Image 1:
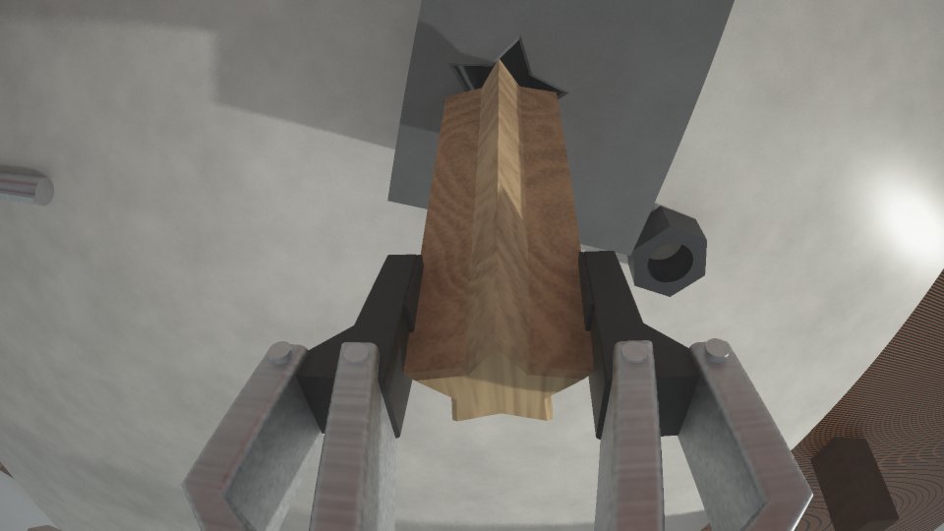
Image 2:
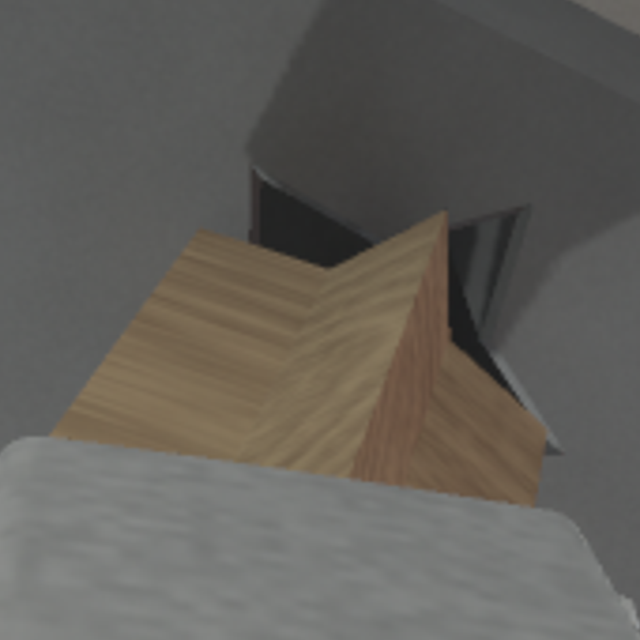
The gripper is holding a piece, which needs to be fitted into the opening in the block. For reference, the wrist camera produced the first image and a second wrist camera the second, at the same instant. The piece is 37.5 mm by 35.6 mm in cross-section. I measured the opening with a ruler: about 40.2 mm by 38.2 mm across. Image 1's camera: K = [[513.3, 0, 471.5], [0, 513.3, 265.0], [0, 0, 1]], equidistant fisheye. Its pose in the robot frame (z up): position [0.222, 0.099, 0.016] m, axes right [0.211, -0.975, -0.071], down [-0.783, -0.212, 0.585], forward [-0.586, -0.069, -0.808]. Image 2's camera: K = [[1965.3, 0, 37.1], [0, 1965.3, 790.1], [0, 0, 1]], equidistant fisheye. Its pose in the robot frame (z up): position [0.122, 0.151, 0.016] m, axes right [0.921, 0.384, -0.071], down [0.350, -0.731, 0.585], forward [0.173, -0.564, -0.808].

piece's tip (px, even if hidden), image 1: x=501, y=107
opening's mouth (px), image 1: x=504, y=95
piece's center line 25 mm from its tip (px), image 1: x=502, y=148
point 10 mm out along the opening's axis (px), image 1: x=504, y=104
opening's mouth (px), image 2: x=364, y=361
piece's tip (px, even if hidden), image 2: x=346, y=373
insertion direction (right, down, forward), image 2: [0.07, -0.59, 0.81]
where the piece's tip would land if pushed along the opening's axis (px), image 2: x=342, y=348
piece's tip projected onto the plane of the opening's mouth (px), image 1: x=502, y=102

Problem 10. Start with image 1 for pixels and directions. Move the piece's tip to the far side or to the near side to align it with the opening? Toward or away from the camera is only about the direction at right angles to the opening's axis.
near side

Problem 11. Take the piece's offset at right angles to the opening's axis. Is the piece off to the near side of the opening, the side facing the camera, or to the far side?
far

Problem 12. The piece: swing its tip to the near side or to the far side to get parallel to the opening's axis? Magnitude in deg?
12.7° to the far side

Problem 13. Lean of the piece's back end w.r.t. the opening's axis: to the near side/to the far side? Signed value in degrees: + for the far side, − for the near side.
+12.7

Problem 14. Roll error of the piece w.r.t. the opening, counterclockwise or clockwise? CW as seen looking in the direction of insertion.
counterclockwise

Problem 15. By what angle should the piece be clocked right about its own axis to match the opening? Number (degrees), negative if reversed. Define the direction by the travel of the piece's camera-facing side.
+16.3

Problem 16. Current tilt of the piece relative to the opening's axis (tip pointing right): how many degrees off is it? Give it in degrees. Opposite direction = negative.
-1.7

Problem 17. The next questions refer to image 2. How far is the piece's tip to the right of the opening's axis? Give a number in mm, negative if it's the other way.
-2

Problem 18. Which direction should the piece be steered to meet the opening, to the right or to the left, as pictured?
It should be steered to the right.
